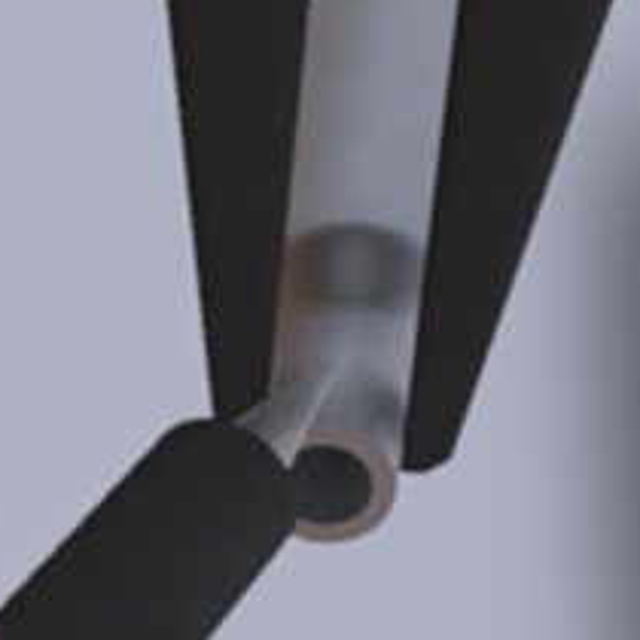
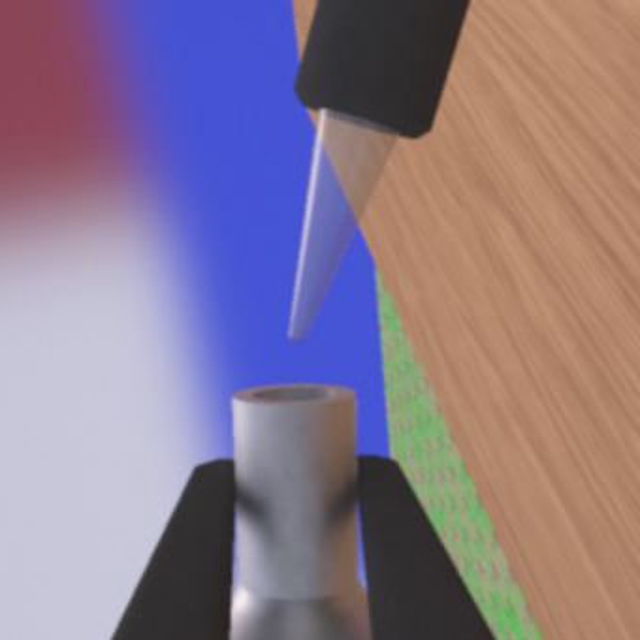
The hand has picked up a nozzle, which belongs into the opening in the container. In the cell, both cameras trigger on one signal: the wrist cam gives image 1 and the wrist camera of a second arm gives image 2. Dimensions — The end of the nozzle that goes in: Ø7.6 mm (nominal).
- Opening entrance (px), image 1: (324, 485)
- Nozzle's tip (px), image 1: (328, 367)
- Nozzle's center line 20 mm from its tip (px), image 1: (230, 480)
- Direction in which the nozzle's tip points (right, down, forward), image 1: [0.52, -0.55, 0.66]
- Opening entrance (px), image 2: (294, 394)
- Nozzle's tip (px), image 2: (296, 339)
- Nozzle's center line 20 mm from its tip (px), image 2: (357, 128)
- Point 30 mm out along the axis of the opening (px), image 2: (286, 113)
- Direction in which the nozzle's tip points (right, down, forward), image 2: [-0.28, 0.94, 0.21]
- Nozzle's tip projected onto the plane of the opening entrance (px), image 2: (298, 424)
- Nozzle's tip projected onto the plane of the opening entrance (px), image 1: (336, 321)
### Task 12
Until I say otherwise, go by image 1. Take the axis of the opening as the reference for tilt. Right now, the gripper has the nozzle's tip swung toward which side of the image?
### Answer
Right
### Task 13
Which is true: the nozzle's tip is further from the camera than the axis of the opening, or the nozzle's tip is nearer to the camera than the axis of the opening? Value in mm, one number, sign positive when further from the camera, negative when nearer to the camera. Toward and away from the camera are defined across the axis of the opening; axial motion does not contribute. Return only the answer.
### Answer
-18
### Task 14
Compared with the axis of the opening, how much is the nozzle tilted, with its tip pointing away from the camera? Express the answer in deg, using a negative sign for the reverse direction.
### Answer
-1
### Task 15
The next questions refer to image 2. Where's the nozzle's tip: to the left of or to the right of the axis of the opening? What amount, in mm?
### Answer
0 mm
